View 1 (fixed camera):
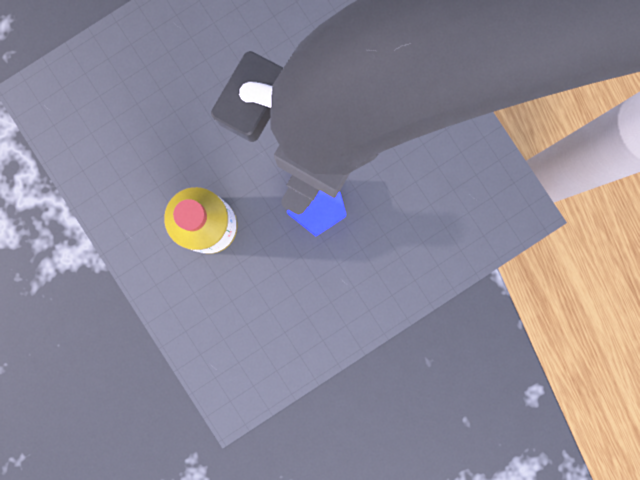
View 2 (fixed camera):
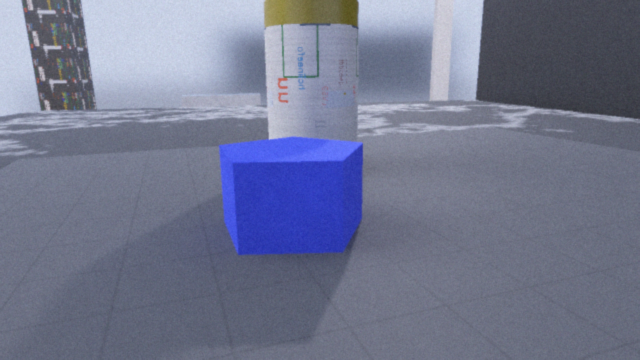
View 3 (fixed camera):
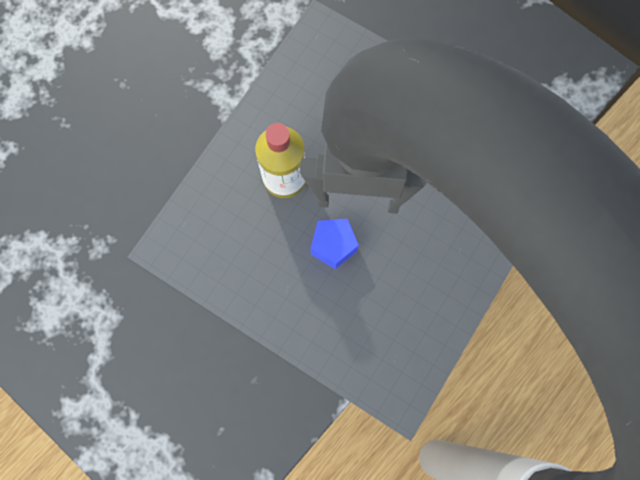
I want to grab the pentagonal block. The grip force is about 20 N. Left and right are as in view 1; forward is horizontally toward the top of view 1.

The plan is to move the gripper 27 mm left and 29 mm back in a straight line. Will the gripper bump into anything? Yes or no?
No
